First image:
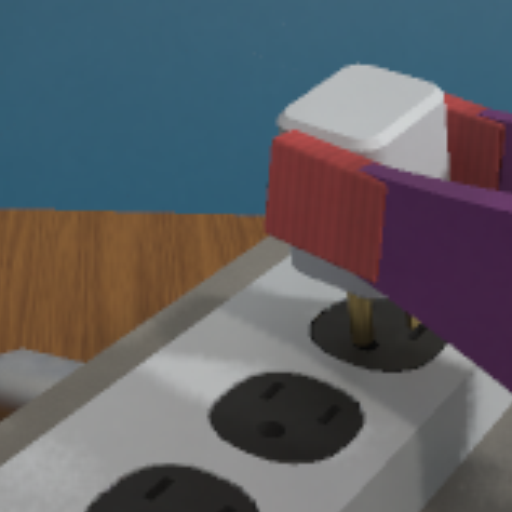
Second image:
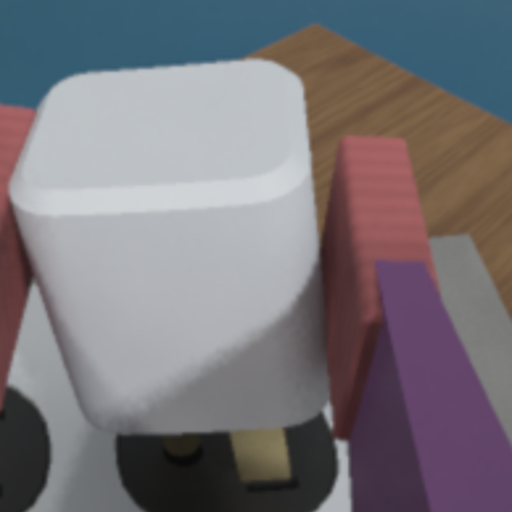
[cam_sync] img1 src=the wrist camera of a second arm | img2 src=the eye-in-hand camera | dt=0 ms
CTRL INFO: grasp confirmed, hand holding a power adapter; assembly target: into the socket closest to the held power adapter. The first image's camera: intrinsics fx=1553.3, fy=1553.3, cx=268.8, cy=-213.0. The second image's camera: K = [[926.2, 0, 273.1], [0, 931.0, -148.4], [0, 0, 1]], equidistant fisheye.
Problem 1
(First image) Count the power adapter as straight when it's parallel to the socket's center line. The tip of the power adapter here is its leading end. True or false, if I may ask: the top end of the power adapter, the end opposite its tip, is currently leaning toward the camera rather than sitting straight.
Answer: True

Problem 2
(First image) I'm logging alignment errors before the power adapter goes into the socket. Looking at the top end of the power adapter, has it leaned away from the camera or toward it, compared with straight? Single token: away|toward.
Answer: toward

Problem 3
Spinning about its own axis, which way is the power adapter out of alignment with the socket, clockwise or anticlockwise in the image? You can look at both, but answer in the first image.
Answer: It's out clockwise.

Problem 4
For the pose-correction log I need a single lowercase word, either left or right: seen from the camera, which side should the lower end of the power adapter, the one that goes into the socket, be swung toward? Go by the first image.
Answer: left

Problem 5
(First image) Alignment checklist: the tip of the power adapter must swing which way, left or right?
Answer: left
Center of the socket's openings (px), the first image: (379, 332)
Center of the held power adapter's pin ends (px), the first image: (379, 325)
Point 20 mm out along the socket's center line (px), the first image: (388, 243)
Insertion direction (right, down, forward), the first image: [-0.08, 0.98, 0.18]
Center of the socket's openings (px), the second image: (227, 448)
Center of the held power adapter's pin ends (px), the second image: (226, 442)
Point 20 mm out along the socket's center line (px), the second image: (238, 360)
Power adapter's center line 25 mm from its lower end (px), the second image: (198, 315)
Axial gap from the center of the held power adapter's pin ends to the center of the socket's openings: 1.7 mm
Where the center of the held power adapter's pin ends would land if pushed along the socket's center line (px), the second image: (225, 448)
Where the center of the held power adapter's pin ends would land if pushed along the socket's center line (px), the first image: (378, 332)
